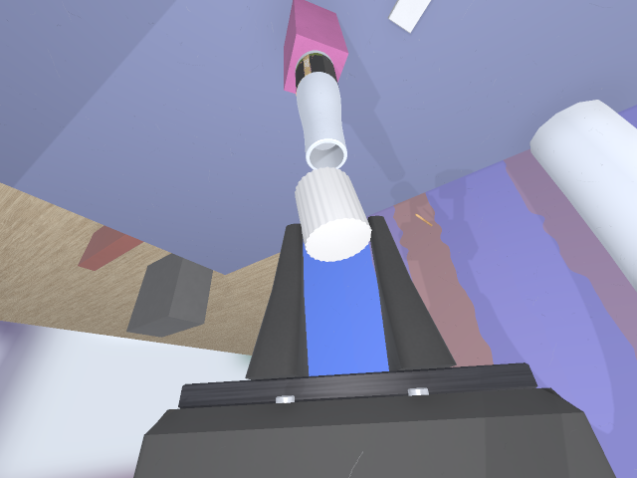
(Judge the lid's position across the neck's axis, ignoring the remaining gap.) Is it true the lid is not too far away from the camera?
No
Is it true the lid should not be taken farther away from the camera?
Yes
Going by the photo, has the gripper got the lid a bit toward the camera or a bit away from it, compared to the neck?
A bit away from the camera, 3.2 mm.
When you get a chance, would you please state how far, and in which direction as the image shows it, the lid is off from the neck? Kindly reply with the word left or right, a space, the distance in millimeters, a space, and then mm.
left 3.6 mm
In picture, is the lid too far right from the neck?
No
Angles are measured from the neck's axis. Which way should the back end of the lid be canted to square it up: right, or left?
It should be canted left.
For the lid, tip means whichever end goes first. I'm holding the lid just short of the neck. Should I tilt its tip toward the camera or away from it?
Toward the camera.
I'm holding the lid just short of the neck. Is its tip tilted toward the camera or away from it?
Away from the camera.
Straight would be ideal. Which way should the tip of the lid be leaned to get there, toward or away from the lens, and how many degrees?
Toward the lens, 4.7°
